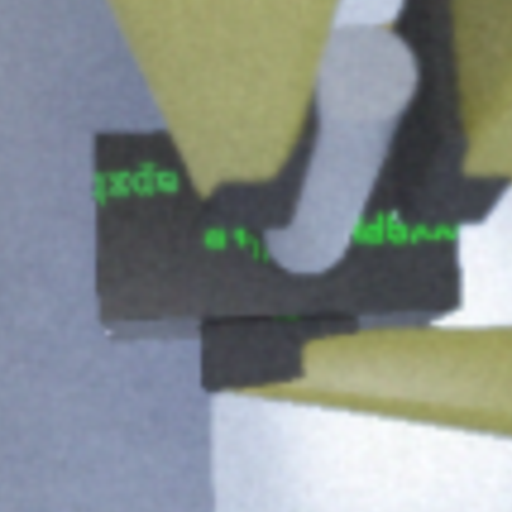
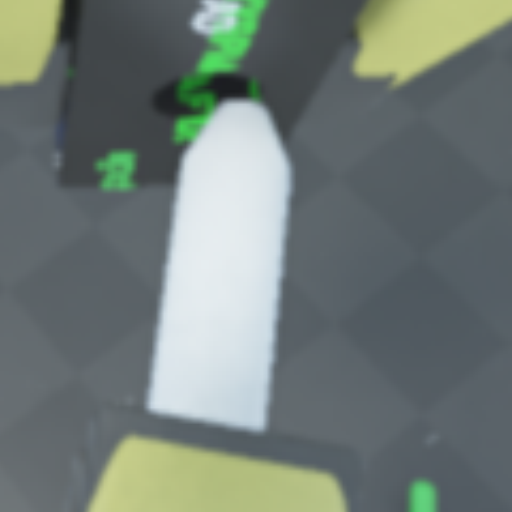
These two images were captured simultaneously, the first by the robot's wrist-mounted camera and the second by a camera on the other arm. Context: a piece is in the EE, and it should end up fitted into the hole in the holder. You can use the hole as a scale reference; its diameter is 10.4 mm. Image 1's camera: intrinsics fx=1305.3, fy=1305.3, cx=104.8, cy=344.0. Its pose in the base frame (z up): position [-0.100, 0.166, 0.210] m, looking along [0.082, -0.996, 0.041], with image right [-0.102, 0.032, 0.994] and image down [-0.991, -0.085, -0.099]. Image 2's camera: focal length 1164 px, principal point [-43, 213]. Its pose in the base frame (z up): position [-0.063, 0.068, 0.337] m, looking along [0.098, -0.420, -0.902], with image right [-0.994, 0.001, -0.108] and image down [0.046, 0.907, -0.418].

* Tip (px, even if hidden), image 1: [299, 251]
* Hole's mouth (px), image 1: [286, 230]
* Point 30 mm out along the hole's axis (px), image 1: [313, 180]
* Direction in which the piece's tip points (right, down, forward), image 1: [0.03, 0.28, 0.96]
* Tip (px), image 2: [242, 113]
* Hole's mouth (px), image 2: [205, 97]
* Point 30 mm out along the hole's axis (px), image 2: [234, 413]
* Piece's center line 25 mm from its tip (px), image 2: [211, 371]
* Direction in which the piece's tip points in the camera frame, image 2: [0.19, -0.91, 0.36]
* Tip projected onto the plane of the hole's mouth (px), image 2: [239, 90]
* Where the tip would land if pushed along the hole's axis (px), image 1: [297, 254]

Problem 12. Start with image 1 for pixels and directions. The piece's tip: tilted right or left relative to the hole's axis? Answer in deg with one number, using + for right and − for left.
-1

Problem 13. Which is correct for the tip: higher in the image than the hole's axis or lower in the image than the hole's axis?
Lower

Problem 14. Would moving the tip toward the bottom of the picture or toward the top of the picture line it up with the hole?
Up

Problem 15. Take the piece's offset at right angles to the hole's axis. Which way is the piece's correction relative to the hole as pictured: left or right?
Left

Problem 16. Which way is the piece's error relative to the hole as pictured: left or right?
Right

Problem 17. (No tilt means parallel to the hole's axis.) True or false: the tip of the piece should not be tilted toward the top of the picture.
False
